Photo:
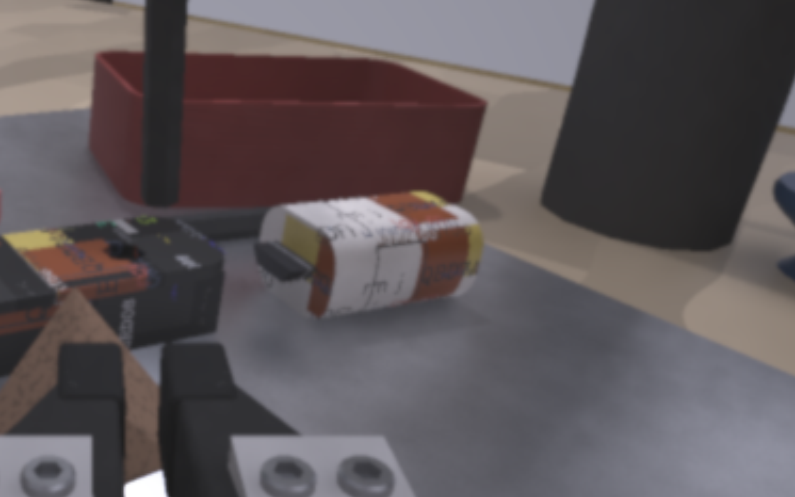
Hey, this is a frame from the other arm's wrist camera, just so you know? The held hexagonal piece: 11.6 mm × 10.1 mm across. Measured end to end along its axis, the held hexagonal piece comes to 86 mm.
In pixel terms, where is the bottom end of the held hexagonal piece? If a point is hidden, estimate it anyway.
(159, 199)

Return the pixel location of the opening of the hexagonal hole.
(123, 252)

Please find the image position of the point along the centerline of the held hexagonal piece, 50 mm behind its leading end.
(165, 33)

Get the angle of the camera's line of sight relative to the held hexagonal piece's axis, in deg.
62°

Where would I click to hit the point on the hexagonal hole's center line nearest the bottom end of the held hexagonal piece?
(128, 204)

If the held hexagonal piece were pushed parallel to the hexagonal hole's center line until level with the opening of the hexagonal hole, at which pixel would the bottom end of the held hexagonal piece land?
(154, 246)

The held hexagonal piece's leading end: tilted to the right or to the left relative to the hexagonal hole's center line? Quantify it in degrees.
Right, 4°

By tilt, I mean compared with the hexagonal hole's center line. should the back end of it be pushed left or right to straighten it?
right

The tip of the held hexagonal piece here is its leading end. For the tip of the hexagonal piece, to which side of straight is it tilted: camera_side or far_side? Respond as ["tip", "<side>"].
["tip", "far_side"]

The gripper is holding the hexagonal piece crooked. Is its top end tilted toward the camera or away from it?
toward

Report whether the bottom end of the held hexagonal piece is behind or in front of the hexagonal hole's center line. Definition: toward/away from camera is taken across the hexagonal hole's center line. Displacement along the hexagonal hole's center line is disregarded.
Behind

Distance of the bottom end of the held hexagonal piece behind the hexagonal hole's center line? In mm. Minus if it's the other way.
6.8

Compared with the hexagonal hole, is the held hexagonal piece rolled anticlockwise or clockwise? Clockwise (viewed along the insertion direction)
Clockwise

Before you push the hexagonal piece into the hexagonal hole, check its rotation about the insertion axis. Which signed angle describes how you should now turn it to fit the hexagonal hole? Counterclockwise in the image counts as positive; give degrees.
+14°
